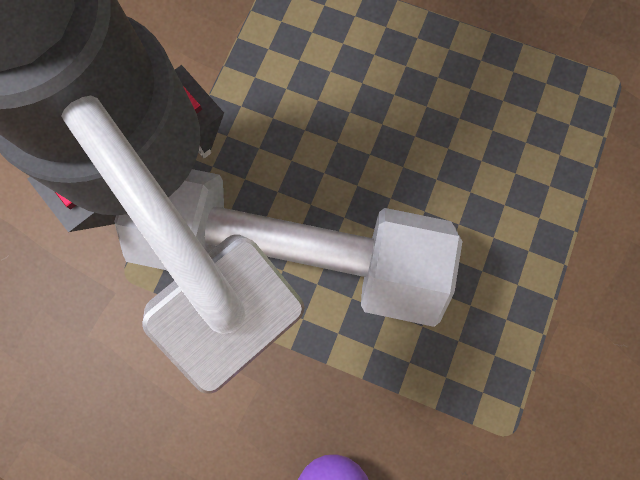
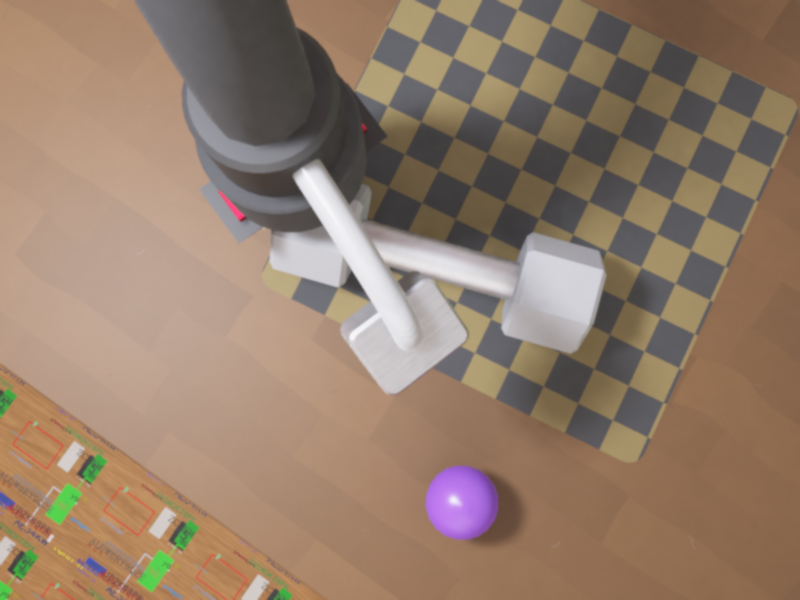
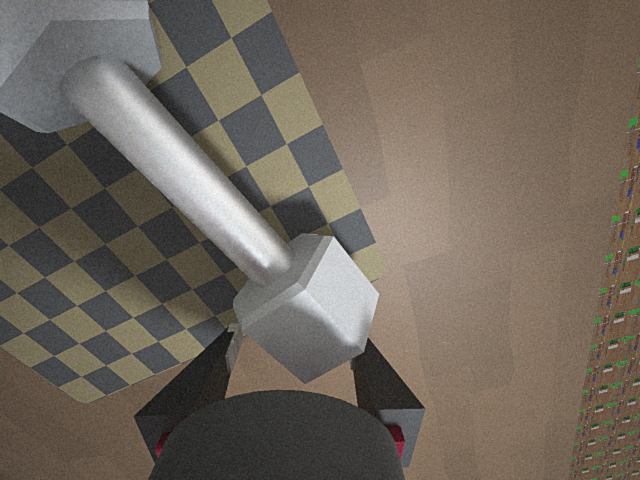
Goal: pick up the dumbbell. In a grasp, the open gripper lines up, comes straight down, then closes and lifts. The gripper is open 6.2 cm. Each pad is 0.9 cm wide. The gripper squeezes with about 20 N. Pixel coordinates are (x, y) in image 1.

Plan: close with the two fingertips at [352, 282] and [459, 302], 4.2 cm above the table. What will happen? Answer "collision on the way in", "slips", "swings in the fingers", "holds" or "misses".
slips

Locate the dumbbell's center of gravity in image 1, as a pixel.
[290, 241]
